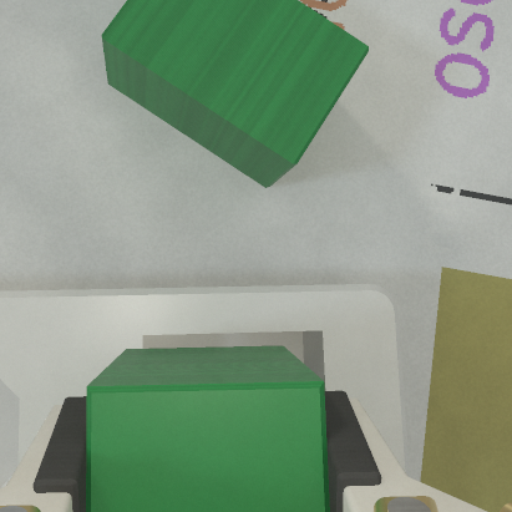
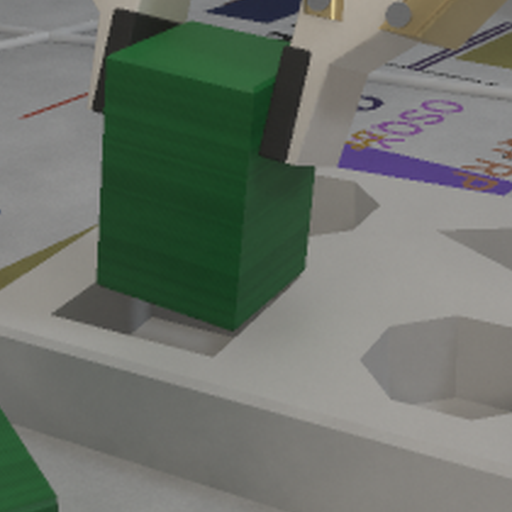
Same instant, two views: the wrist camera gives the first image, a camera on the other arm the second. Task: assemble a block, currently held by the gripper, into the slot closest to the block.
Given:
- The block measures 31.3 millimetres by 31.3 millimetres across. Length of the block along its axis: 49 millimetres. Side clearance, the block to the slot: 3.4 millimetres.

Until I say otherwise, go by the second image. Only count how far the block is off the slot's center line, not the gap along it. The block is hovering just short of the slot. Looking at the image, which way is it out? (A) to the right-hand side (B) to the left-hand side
A
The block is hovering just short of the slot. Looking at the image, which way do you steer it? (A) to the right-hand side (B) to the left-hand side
B
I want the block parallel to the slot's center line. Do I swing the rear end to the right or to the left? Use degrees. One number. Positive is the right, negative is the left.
-6
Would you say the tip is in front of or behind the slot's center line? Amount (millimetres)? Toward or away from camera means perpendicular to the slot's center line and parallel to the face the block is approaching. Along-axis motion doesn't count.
4 mm in front
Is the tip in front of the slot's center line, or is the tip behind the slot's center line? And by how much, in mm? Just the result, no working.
4 mm in front
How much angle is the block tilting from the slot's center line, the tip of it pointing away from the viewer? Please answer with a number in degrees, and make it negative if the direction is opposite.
1
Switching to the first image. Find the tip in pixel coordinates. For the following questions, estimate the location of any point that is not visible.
x=206, y=428
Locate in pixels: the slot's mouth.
x=236, y=428
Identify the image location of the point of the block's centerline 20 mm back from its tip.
x=206, y=454
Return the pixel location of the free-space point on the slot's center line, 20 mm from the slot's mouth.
x=252, y=448
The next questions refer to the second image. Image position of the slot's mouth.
x=178, y=295
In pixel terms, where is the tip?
x=202, y=279
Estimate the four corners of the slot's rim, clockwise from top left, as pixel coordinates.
x=50, y=314, x=148, y=243, x=300, y=277, x=213, y=357
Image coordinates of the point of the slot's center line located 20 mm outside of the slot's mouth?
x=174, y=206
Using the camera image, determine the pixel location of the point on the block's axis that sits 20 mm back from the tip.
x=209, y=189
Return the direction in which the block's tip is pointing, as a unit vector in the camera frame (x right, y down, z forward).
[-0.06, 0.95, 0.32]
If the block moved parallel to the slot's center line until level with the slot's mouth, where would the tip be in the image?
x=203, y=304
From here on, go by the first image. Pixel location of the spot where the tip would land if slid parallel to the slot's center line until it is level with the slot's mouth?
x=203, y=423
